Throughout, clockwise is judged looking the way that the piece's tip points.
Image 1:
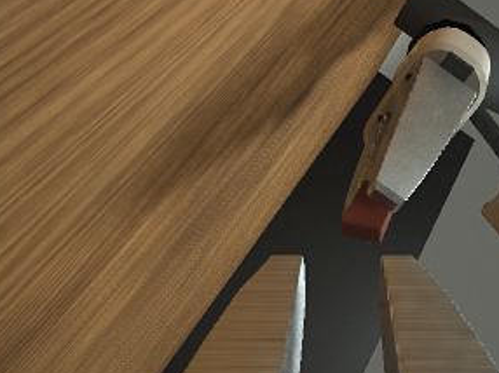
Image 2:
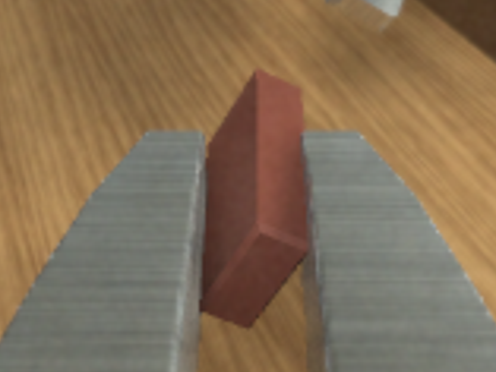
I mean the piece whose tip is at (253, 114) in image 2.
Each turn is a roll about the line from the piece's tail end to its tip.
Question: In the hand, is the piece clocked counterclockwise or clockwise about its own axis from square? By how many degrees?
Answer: Clockwise, 28.4°
